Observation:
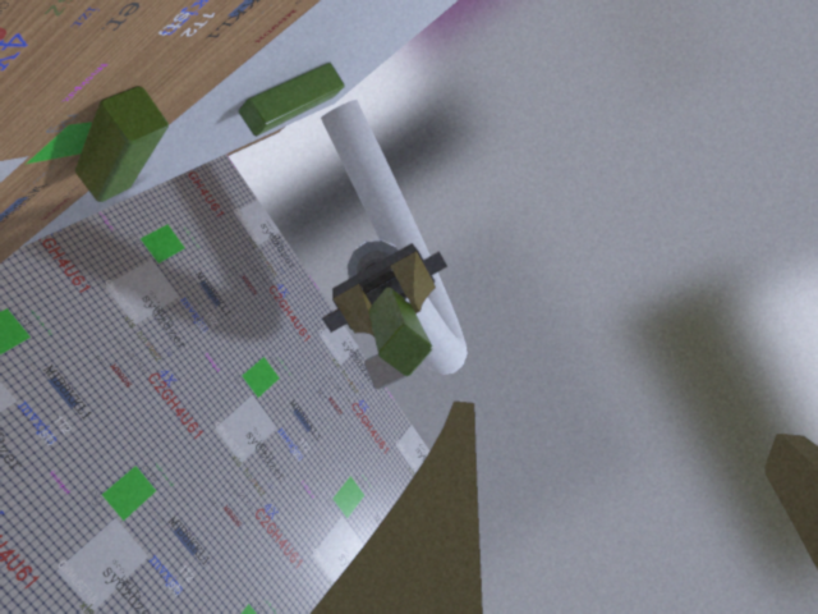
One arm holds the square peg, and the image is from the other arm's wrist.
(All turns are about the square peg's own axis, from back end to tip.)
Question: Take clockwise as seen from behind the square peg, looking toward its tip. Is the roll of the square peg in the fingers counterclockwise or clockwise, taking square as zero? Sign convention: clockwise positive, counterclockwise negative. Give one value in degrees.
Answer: 21
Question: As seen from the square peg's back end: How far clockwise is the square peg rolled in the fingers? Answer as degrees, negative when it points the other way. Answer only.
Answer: 21
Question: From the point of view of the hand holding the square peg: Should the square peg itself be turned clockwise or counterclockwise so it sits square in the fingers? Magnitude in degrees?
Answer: 21° counterclockwise
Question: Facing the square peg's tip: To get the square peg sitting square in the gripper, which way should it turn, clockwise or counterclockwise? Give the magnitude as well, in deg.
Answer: 21° clockwise
